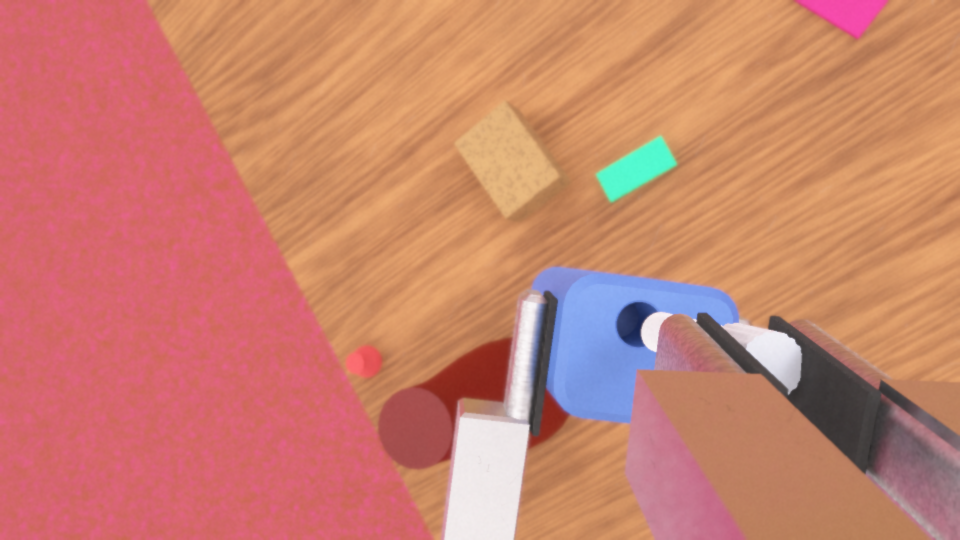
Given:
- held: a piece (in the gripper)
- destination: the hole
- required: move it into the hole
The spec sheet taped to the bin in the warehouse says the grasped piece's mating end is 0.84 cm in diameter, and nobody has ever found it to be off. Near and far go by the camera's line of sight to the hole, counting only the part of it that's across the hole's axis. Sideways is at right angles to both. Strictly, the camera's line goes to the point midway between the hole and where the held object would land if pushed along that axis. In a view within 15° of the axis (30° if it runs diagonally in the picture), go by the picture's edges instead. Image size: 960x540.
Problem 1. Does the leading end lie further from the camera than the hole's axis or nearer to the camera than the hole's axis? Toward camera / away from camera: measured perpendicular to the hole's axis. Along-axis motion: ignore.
Further

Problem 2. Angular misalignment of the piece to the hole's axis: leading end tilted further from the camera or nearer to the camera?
Nearer

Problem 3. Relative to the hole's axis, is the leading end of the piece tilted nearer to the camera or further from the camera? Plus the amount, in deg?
Nearer, 5°

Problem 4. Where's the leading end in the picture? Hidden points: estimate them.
(659, 331)

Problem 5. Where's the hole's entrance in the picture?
(639, 324)

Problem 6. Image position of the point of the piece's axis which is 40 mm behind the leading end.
(749, 358)

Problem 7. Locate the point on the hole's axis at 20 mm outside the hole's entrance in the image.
(665, 334)

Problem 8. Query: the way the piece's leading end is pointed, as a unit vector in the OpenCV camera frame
[-0.14, -0.05, 0.99]

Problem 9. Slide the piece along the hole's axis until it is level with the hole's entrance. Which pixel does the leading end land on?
(644, 326)

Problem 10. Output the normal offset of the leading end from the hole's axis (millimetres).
1 mm
